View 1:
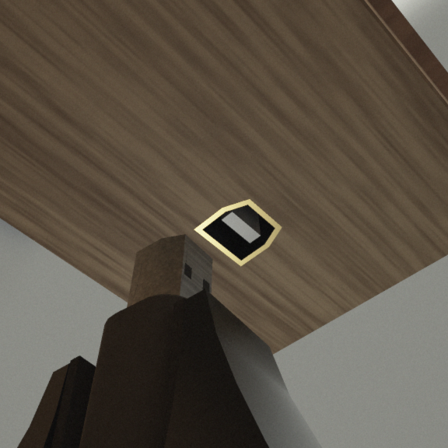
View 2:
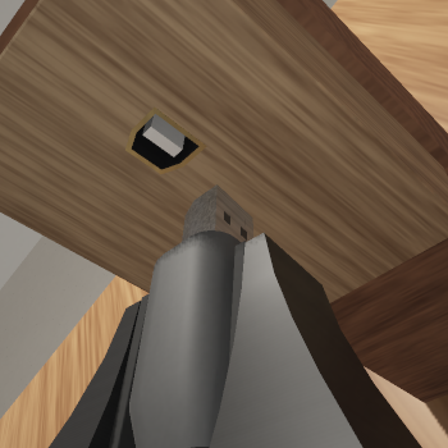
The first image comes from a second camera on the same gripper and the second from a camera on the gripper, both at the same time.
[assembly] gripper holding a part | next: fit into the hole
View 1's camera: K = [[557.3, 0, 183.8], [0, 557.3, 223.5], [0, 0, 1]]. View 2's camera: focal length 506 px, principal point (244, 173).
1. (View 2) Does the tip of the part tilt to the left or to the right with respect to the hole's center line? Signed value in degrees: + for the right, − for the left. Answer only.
-1
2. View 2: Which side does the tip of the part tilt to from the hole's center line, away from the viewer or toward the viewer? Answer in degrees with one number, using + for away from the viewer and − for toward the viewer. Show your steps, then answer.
If it were straight, the part would be seen about 44° from end-on
It's seen about 39° from end-on
Its rear end leans 44 - 39 = 5° toward the viewer, so its tip points away from the viewer
=> 5
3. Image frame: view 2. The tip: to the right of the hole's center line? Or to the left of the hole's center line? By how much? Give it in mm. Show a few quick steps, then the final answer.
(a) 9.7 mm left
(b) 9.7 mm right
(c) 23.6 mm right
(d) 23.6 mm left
Tip at (216, 213), hole at (161, 145)
Gap along the axis ≈ 10.9 mm
Pushed straight in, it lands at (220, 166)
Its miss has a component of 60.7 px to the right
Scale that way ≈ 6.23 px/mm
Offset = 60.7 / 6.23 = 9.7 mm
=> b
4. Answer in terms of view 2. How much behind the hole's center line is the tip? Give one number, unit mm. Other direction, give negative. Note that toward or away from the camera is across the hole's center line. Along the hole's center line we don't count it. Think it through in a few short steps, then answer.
View 2: tip at (216, 213), hole at (161, 145)
View 1: tip at (177, 256), hole at (241, 231)
Let g be the gap along the axis, d the offset away from view 2's camera, and s the offset to the right in view 2
s ≈ 9.7 mm
In view 2 it looks 7.9 mm out along the axis: 0.61 g + 0.79 d - 0.08 s = 7.9
In view 1 it looks 2.8 mm out along the axis: 0.63 g - 0.74 d - 0.23 s = 2.8
Solving: g = 11.0 mm, d = 2.5 mm
=> 2.5
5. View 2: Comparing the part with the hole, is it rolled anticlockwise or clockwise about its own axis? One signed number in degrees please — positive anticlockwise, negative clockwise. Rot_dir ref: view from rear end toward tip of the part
-7
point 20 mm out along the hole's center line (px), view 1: (248, 333)
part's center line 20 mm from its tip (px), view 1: (163, 395)
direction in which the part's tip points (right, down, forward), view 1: [0.07, -0.69, 0.72]
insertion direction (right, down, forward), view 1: [0.04, -0.62, 0.78]
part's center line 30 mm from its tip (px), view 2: (207, 404)
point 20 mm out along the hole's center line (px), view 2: (140, 237)
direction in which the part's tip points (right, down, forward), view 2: [-0.02, -0.57, 0.82]
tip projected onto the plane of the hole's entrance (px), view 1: (181, 207)
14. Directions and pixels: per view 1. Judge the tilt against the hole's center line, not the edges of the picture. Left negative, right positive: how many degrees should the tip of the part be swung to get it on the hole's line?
-2°
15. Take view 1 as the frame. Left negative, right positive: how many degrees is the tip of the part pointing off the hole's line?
2°
